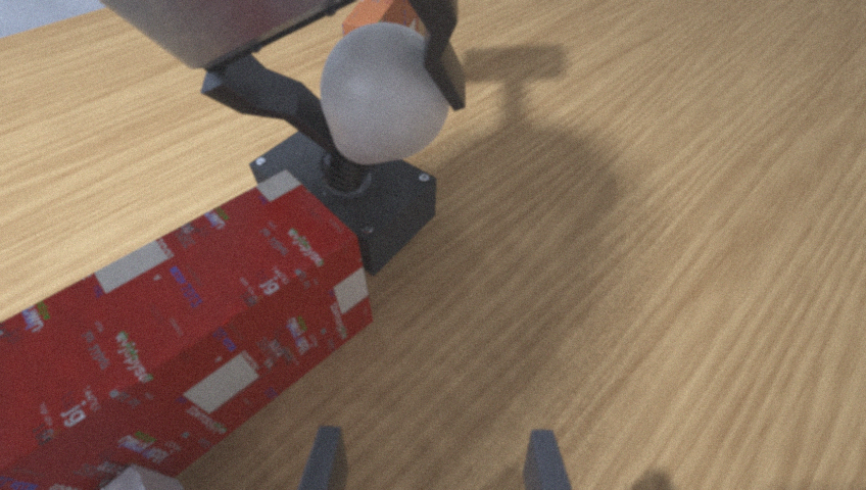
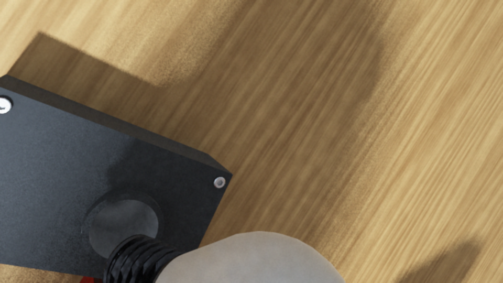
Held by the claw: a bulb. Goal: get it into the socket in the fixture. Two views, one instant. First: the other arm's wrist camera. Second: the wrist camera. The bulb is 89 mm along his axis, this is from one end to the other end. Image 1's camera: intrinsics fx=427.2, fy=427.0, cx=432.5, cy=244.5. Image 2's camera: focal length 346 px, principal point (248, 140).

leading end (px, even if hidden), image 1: (340, 174)
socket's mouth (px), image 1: (348, 179)
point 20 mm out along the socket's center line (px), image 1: (343, 152)
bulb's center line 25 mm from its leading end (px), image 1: (357, 145)
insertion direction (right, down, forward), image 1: [-0.02, 0.60, 0.80]
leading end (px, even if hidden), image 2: (130, 265)
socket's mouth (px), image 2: (125, 230)
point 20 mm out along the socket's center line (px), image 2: (132, 256)
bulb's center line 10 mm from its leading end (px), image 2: (147, 274)
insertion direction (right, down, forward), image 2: [-0.44, -0.25, 0.86]
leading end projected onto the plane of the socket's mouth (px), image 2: (125, 249)
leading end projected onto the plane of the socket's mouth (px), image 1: (343, 190)
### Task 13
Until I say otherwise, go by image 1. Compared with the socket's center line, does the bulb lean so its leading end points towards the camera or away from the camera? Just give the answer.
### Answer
away
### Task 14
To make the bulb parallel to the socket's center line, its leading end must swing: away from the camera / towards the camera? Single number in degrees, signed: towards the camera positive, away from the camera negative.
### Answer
11
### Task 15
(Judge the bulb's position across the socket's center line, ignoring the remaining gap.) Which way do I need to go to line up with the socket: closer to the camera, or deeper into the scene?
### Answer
Deeper into the scene.
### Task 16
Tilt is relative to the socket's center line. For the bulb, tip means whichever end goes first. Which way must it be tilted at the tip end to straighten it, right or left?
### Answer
right
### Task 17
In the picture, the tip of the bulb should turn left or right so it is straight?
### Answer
right
